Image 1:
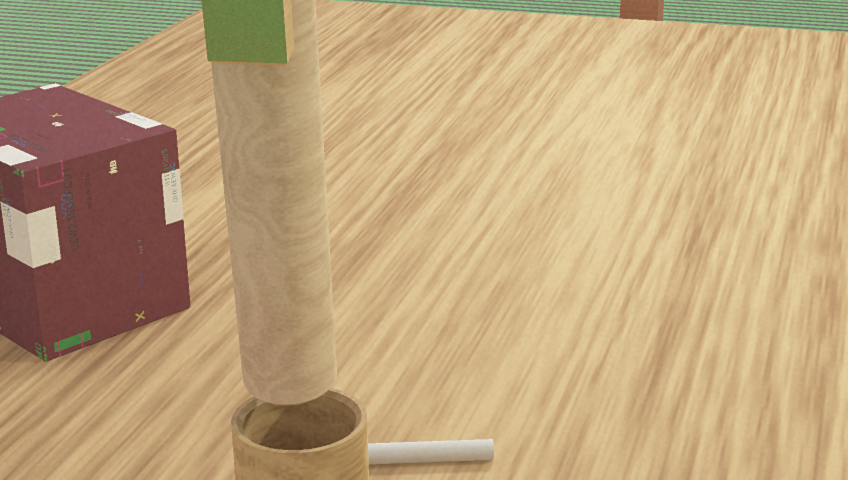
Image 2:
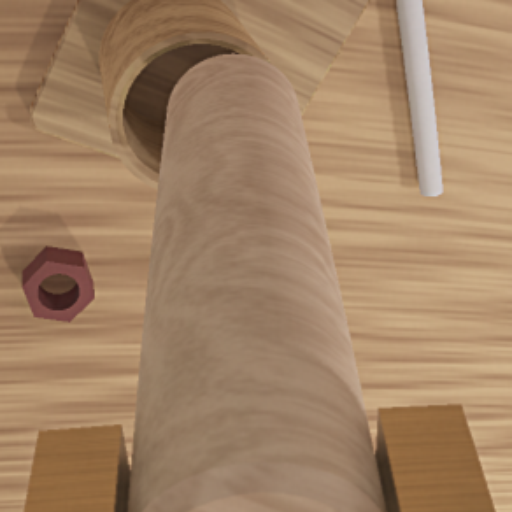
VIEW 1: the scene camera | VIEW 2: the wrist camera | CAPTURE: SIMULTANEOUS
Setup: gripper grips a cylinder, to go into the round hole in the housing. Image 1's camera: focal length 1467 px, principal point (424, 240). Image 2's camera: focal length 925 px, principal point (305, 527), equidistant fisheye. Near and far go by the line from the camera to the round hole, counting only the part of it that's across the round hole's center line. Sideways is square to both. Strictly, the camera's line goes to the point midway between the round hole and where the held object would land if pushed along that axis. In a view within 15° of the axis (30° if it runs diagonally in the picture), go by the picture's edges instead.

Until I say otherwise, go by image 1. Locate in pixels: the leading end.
(290, 380)
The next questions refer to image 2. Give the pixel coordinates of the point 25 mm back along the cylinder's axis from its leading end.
(235, 158)
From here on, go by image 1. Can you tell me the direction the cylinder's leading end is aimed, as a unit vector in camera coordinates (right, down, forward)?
[0.02, 0.85, 0.52]
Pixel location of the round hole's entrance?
(299, 417)
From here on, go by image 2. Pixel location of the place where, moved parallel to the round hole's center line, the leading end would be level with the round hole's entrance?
(226, 99)
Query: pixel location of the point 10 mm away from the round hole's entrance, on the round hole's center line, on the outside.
(205, 132)
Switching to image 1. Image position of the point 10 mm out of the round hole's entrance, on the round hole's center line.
(297, 387)
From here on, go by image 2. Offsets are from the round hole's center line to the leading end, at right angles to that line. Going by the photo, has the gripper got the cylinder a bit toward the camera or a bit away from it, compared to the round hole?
A bit toward the camera, 1.1 mm.
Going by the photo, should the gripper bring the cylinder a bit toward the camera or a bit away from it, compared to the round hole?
A bit away from the camera, 1.1 mm.
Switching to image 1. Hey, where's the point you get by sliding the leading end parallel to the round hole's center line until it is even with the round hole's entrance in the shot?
(291, 406)
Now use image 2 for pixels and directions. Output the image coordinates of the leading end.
(233, 111)
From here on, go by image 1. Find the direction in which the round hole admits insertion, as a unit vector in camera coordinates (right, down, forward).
[0.01, 0.92, 0.39]
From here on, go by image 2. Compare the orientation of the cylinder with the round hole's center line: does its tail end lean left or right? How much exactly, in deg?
8° left
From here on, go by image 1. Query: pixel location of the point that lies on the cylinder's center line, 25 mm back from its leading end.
(284, 309)
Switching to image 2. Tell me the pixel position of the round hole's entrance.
(198, 116)
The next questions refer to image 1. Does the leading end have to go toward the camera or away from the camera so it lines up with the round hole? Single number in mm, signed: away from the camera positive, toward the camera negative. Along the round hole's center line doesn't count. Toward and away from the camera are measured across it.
-6.8
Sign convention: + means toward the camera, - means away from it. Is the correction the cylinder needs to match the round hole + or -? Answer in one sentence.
The correction is +.
